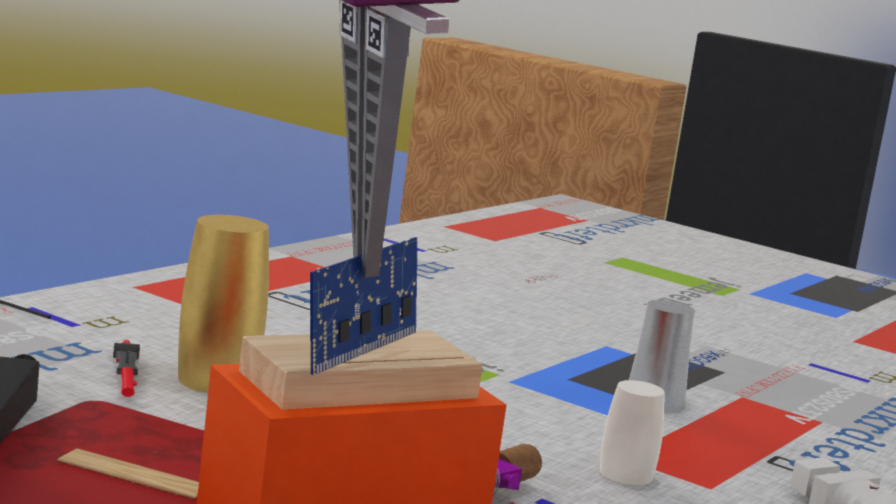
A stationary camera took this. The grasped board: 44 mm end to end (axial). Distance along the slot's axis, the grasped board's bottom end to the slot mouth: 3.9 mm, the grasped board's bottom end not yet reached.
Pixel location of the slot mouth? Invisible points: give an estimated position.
x=395, y=360

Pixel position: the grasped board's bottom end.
x=365, y=352

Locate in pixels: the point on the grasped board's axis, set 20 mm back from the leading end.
x=365, y=308

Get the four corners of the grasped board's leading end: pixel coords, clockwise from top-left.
x=312, y=373, x=411, y=332, x=414, y=333, x=315, y=374

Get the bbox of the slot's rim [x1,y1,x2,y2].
[324, 357, 462, 364]

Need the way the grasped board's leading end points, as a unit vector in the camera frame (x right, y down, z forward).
[-0.02, 0.96, 0.29]

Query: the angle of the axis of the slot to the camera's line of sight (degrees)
72

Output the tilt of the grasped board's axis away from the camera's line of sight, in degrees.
70

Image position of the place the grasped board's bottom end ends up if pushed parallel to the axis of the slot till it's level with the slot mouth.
x=364, y=361

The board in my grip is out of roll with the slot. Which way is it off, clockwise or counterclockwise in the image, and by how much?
Counterclockwise, by 24°.

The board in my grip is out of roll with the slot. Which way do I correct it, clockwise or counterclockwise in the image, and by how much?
Clockwise, by 24°.

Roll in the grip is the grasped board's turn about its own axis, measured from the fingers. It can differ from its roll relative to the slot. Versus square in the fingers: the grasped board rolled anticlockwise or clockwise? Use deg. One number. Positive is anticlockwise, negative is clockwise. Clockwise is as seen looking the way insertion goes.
27

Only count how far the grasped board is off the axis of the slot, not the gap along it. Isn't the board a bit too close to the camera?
Yes

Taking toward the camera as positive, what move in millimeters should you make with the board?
-7 mm

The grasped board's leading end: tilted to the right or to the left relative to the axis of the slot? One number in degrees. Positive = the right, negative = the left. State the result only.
6

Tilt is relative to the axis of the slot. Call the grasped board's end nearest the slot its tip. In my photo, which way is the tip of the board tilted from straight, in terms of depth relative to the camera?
Away from the camera

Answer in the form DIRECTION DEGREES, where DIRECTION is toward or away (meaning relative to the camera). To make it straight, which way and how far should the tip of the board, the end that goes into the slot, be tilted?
toward 3
